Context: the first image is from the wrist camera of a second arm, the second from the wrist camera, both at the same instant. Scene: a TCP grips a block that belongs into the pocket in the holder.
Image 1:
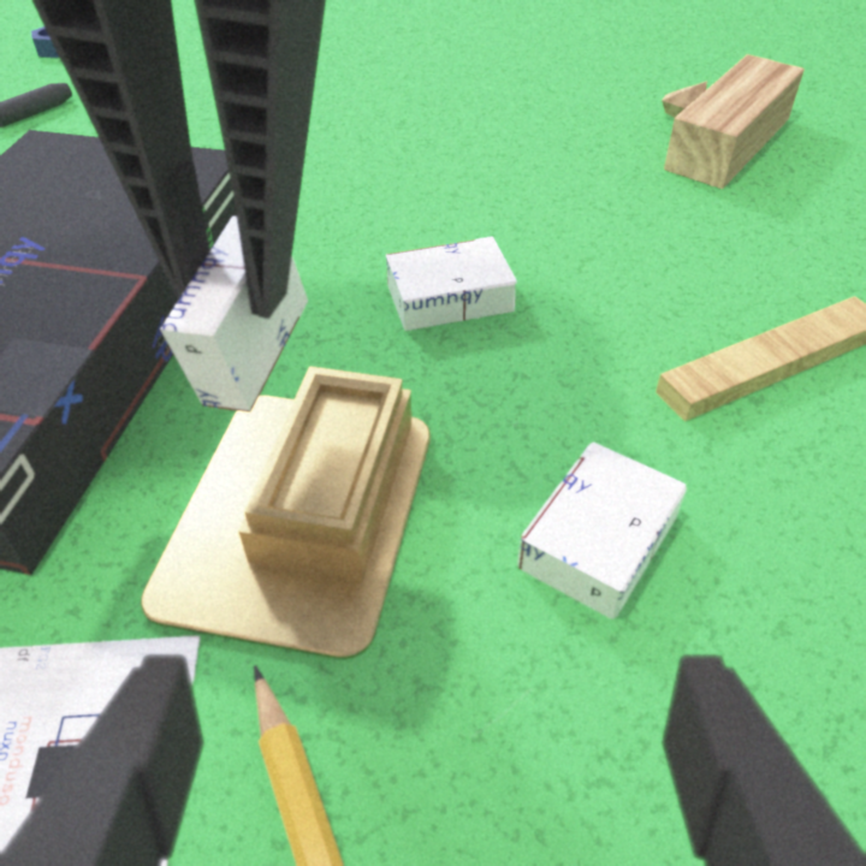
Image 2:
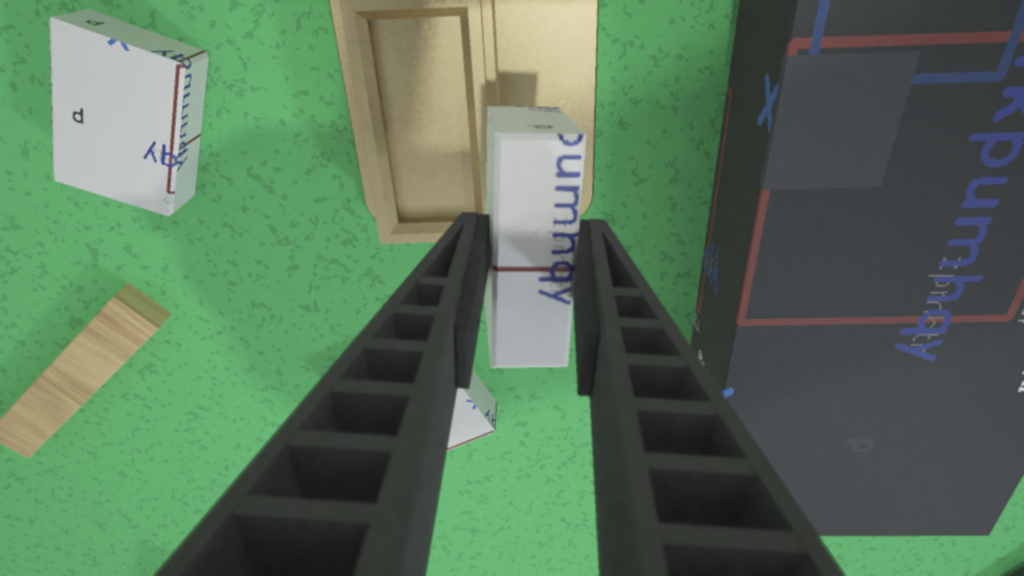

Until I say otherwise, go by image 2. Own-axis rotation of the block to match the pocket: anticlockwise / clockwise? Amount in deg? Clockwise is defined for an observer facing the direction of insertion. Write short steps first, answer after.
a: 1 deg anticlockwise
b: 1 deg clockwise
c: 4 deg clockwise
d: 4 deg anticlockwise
Across its leading end, its midline runs from (489, 207) to (548, 208)
Matched to the pocket, that would run from (489, 210) to (548, 206)
So it's rolled about 4° clockwise
So: d
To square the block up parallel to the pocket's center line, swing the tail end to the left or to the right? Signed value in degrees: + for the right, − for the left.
-4
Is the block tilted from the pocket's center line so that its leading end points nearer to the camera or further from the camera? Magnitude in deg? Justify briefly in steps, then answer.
Leading end at (519, 208)
20 mm back along its center line: (529, 241)
If it were straight, that would be at (517, 253)
The difference has a component of 13.7 px nearer to the camera
At about 5.05 px/mm, that's 13.7 / 5.05 = 2.7 mm
Its tail end leans asin(2.7 / 20) = 8° that way, so its leading end points further from the camera
So: 8 deg further
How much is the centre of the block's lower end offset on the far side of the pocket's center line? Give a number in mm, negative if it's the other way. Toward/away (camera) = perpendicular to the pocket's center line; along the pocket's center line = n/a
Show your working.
Image 2: leading end at (519, 208), pocket at (424, 131)
Image 1: leading end at (258, 353), pocket at (328, 440)
Let g be the gap along the axis, d the offset away from image 2's camera, and s the offset to the right in image 2
s ≈ 23.2 mm
In image 2 it looks 4.9 mm out along the axis: 0.33 g + 0.92 d - 0.23 s = 4.9
In image 1 it looks 26.2 mm out along the axis: 0.68 g + 0.56 d + 0.47 s = 26.2
Solving: g = 18.9 mm, d = 4.3 mm
So: 4.3
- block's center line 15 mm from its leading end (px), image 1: (241, 313)
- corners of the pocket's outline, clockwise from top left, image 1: (319, 378), (383, 387), (338, 512), (266, 501)
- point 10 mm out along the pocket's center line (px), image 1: (324, 415)
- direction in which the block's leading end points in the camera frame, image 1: [0.13, 0.61, 0.78]
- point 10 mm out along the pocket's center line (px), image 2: (418, 145)
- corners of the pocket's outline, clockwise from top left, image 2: (364, 21), (458, 17), (475, 224), (396, 227)
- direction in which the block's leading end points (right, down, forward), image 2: [-0.08, -0.41, 0.91]
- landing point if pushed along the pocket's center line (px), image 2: (520, 175)
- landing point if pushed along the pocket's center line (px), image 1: (269, 402)
